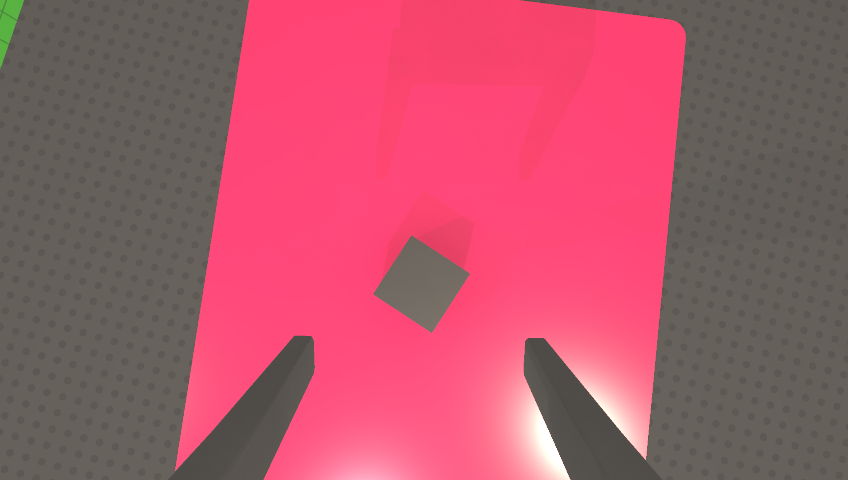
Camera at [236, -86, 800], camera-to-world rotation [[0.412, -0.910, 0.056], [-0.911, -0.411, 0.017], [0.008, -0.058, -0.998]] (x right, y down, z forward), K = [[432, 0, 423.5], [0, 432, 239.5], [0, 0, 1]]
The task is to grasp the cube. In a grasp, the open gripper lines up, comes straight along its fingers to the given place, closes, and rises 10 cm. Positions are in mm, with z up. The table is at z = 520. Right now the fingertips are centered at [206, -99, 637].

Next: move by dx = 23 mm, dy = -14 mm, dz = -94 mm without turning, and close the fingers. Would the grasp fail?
Yes
